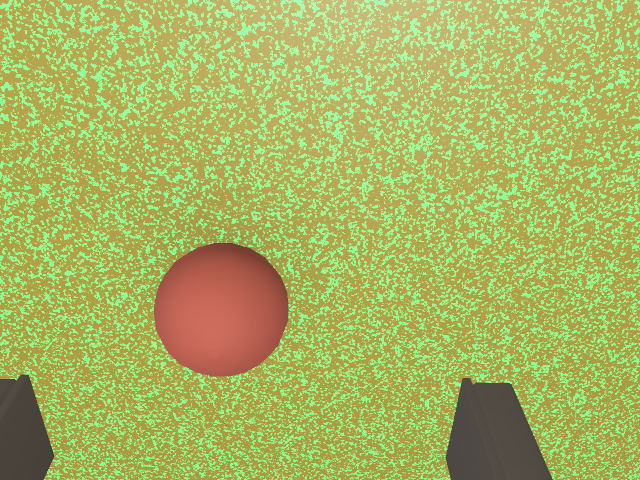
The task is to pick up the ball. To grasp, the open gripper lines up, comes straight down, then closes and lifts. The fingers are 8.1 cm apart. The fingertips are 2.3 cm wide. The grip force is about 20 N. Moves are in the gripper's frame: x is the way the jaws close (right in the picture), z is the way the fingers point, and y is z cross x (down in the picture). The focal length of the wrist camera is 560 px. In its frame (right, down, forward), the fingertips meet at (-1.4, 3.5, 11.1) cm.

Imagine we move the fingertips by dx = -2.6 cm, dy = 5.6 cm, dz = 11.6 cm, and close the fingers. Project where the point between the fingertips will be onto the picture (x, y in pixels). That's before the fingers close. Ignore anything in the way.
(217, 296)

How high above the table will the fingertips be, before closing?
3.5 cm

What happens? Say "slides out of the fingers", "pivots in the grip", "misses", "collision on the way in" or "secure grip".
secure grip
